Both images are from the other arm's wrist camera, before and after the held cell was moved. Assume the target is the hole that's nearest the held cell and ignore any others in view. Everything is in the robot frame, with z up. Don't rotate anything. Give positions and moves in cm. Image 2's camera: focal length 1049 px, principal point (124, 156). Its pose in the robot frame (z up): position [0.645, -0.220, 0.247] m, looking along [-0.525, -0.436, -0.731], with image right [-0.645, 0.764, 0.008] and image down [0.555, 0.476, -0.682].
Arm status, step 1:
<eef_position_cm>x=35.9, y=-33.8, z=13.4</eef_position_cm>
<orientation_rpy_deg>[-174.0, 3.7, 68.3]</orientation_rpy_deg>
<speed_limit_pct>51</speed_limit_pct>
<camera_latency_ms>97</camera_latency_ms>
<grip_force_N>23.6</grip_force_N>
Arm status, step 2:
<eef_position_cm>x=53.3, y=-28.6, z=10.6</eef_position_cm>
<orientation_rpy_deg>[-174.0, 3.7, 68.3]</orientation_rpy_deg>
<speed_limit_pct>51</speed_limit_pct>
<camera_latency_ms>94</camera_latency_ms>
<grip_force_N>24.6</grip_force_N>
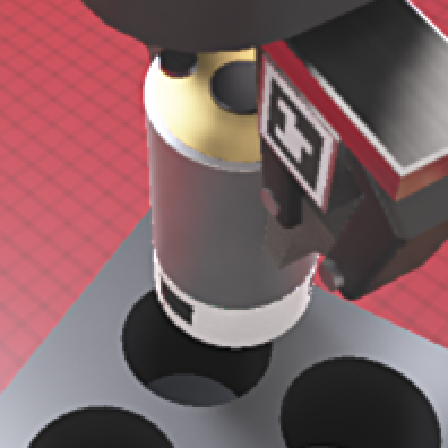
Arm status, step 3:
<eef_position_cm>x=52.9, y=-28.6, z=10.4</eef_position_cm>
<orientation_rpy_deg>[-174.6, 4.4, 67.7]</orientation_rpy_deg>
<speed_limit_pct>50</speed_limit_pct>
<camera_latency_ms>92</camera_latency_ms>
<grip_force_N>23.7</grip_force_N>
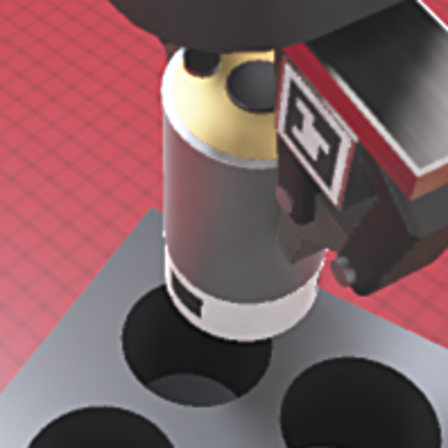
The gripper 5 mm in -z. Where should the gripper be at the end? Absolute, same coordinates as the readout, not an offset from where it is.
x=52.9, y=-28.6, z=9.9

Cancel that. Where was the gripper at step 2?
x=53.3, y=-28.6, z=10.6

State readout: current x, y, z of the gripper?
x=52.9, y=-28.6, z=10.4
